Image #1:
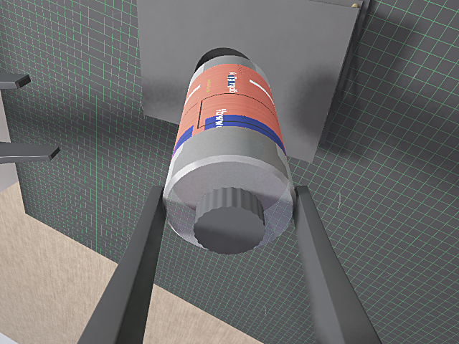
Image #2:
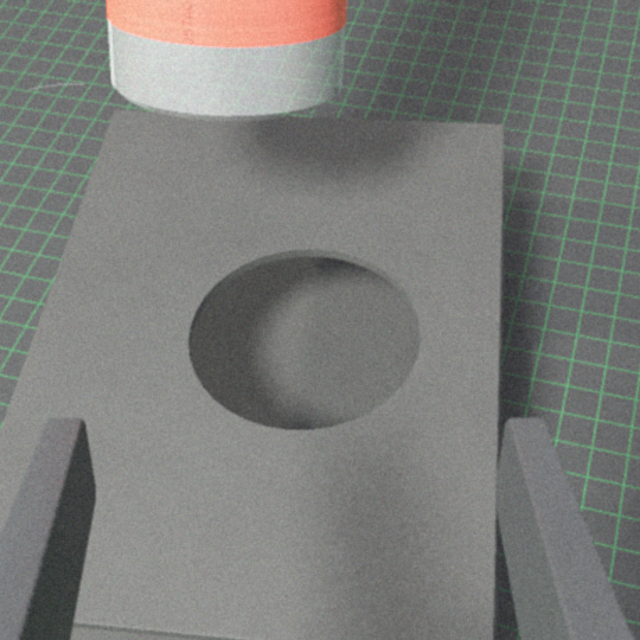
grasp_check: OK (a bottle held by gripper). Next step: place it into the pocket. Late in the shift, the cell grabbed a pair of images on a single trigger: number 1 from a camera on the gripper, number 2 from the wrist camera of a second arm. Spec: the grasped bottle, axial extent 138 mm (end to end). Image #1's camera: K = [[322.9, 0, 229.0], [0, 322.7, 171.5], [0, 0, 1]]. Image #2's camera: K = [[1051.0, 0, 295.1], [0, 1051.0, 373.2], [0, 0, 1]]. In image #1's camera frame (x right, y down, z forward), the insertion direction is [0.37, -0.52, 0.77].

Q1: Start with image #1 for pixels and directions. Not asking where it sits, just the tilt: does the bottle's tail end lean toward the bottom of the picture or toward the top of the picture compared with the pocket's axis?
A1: Down
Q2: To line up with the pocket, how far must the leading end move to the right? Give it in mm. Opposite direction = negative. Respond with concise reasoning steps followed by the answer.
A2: Leading end at [229, 95], pocket at [226, 85]
Gap along the axis ≈ 70.1 mm
Pushed straight in, it lands at [256, 70]
Its miss has a component of 30.4 px to the right
Scale that way ≈ 0.98 px/mm
Offset = 30.4 / 0.98 = 31.0 mm
Answer: -31.0
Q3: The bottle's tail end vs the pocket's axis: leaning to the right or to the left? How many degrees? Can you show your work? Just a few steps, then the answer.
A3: Leading end at [229, 95]
50 mm back along its center line: [229, 128]
If it were straight, that would be at [201, 120]
The difference has a component of 26.1 px to the right
At about 1.43 px/mm, that's 26.1 / 1.43 = 18.3 mm
Its tail end leans asin(18.3 / 50) = 21° that way, so its leading end points to the left
Answer: 21° right
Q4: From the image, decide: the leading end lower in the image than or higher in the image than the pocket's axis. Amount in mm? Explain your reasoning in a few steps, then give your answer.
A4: Leading end at [229, 95], pocket at [226, 85]
Gap along the axis ≈ 70.1 mm
Pushed straight in, it lands at [256, 70]
Its miss has a component of 18.1 px toward the top of the picture
Scale that way ≈ 1.03 px/mm
Offset = 18.1 / 1.03 = 17.6 mm
Answer: 17.6 mm higher
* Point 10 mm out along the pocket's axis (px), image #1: [222, 88]
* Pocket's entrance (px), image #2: [303, 333]
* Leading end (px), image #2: [228, 86]
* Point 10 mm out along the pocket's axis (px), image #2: [302, 312]
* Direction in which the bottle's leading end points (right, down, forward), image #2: [-0.03, 0.85, 0.53]
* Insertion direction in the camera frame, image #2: [0.06, 0.60, 0.80]
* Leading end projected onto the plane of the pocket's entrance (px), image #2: [251, 261]
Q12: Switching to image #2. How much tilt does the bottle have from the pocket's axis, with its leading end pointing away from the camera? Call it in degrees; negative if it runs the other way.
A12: -21
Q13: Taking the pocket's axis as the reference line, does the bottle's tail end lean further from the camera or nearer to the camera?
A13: Further
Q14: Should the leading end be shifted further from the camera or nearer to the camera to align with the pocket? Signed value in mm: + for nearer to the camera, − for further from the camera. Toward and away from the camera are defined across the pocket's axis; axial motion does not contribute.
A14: +32.9
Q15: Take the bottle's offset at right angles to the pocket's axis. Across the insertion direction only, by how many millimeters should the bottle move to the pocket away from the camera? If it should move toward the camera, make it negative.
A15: -32.9 mm
